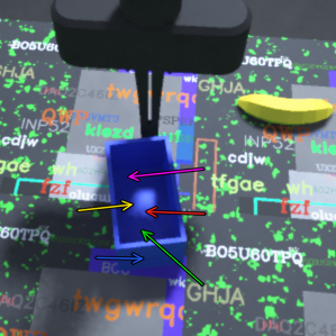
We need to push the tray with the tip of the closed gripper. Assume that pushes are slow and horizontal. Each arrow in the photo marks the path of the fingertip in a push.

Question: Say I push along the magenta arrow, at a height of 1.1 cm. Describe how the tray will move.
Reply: It slides, and turns counterclockwise by about 35° (seen from above).
